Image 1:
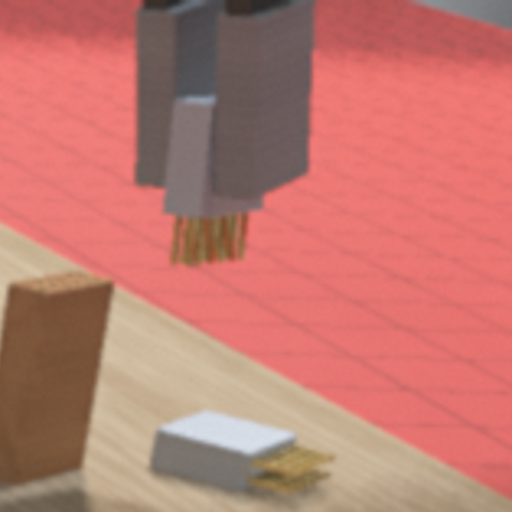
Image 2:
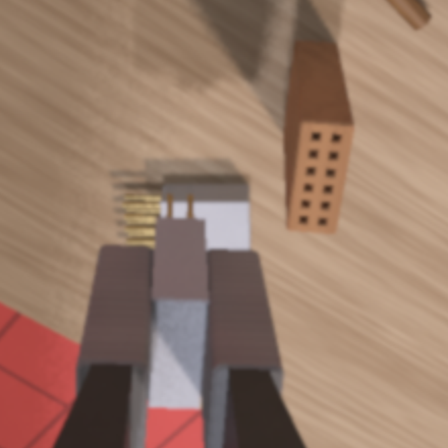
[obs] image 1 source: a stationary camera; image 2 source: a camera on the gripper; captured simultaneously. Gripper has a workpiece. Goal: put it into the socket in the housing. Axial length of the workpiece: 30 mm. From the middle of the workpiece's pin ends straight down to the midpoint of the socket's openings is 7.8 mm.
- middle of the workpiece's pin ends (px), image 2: (178, 237)
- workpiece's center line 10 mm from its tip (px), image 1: (213, 208)
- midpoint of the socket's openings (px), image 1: (62, 280)
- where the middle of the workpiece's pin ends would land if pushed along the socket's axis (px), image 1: (199, 303)
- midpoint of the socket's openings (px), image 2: (319, 180)
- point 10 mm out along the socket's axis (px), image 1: (71, 228)
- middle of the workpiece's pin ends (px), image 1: (206, 262)
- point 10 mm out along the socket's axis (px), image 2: (322, 211)
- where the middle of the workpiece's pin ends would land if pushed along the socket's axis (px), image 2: (182, 213)
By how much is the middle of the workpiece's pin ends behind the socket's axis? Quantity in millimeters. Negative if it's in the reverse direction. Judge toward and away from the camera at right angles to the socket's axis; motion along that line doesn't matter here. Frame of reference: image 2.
8
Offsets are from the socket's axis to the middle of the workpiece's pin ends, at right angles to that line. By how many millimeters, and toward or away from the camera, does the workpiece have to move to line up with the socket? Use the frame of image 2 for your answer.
8 mm toward the camera.
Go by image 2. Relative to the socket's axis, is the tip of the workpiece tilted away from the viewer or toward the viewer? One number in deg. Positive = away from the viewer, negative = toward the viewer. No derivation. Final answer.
-1
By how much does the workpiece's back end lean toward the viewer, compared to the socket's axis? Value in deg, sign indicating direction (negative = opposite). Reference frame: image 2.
-1
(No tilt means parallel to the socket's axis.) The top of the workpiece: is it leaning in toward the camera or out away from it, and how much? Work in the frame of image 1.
Out away from the camera, 3 degrees
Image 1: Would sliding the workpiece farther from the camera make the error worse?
No
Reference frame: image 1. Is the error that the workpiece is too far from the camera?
No
